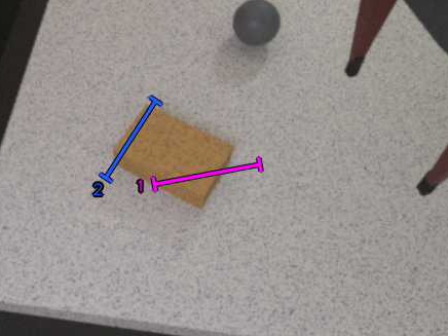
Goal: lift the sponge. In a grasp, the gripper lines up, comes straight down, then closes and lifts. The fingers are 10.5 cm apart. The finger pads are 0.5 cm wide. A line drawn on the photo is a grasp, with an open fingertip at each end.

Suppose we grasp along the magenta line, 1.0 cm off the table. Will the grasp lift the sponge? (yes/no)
no
